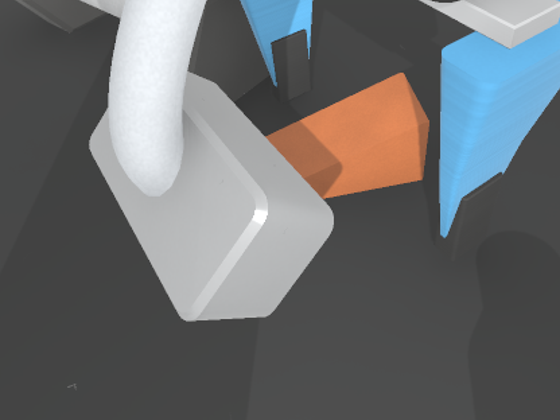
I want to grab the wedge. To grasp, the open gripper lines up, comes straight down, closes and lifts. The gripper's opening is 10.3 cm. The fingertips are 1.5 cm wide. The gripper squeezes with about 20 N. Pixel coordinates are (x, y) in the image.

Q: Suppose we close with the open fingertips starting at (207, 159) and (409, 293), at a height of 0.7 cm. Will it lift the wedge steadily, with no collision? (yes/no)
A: no
